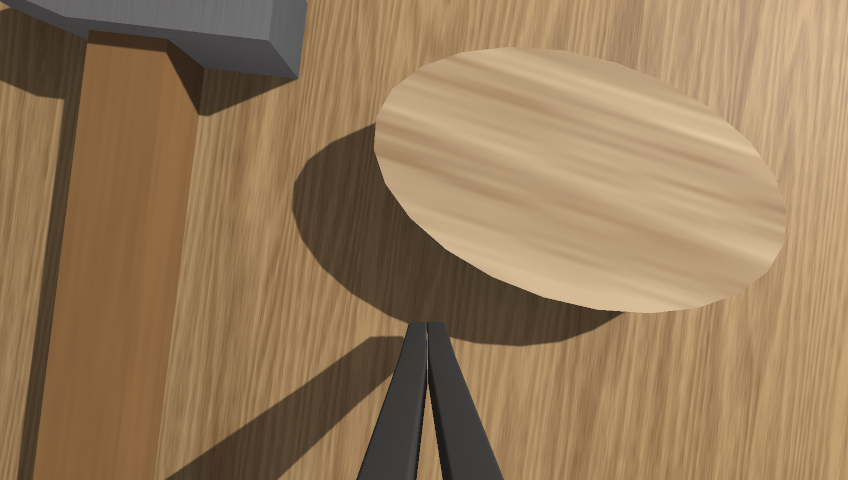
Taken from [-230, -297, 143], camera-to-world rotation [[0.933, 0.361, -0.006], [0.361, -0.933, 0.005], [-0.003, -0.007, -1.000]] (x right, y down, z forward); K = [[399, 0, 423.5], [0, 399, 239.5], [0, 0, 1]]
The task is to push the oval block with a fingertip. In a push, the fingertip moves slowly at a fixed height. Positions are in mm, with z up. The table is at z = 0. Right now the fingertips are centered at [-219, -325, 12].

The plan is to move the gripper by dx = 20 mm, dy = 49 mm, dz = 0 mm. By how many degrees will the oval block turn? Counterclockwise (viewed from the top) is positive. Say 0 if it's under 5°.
0
